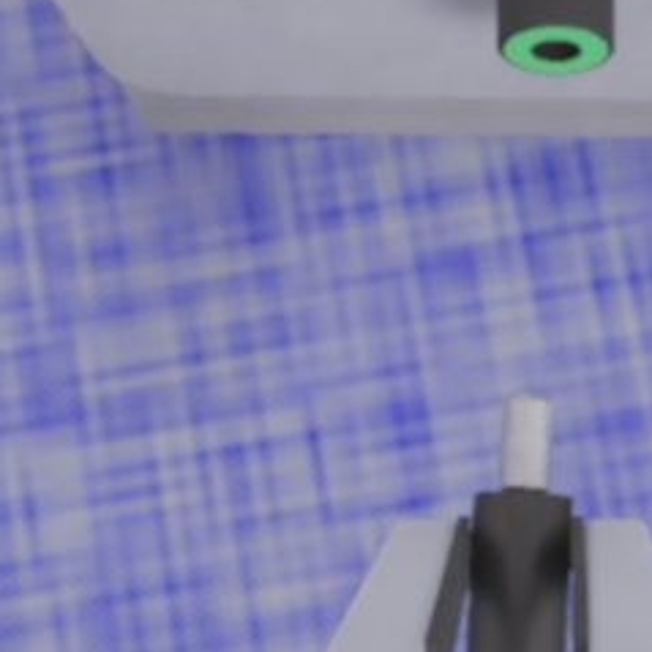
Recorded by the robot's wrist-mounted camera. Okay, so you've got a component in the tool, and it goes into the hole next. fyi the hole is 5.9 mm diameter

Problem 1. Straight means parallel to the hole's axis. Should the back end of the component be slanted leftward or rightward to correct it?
It should be slanted rightward.

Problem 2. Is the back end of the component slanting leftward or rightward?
It slants leftward.

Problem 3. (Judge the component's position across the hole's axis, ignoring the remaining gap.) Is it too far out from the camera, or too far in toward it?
Too far out from the camera, 3.5 mm.

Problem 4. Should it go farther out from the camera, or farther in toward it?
Farther in toward the camera, 3.5 mm.

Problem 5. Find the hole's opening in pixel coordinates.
[556, 50]

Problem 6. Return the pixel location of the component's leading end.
[528, 396]

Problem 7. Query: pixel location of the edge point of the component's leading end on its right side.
[546, 397]

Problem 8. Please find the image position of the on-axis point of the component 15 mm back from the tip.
[521, 533]

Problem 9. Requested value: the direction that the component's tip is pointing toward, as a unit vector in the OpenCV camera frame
[0.04, -0.99, 0.14]

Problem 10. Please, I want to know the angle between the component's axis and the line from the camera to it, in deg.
79°

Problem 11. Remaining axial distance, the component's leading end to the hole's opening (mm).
38.2 mm

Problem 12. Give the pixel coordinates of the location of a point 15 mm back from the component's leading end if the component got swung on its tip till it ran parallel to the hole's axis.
[528, 533]

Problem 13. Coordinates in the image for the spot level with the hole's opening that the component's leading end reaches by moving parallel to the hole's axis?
[529, 64]

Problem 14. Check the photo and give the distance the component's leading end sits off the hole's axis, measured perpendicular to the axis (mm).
4.6 mm
